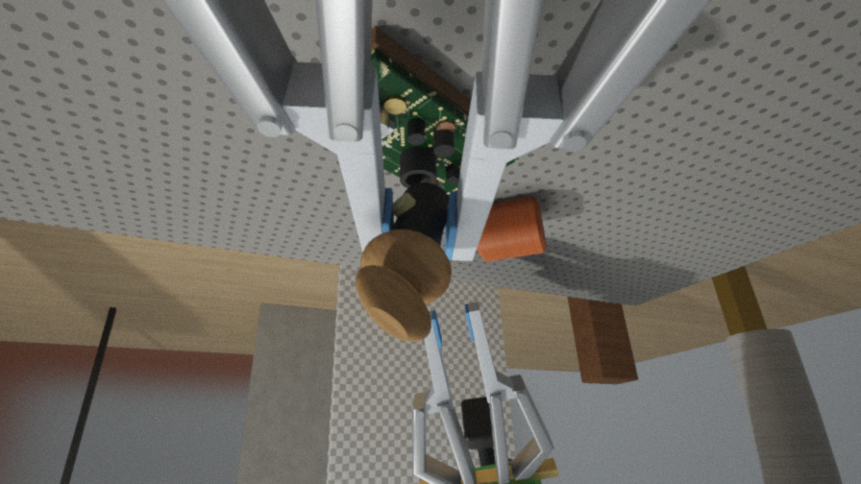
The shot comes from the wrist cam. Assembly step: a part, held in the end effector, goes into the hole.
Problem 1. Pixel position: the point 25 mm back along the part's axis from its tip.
(418, 230)
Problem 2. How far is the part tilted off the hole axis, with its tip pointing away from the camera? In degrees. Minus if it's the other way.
29
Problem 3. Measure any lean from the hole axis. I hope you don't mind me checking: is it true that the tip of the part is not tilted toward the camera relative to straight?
Yes
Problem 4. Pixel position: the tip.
(431, 189)
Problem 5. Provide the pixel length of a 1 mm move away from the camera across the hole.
1.3
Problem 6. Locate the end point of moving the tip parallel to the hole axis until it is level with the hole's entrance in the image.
(429, 143)
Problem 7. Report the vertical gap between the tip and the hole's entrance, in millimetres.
19
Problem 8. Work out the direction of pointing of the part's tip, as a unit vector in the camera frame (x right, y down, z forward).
[0.16, -0.57, 0.81]
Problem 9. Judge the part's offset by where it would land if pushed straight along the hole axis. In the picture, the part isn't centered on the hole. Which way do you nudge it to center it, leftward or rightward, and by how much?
Leftward, 5 mm
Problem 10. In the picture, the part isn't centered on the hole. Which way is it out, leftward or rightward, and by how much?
Rightward, 5 mm
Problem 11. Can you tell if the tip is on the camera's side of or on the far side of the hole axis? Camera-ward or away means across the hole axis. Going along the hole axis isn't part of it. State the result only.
camera's side
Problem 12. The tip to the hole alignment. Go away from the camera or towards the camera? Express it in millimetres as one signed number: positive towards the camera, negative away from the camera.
-24
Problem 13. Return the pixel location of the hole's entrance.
(418, 180)
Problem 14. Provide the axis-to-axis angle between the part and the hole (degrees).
30
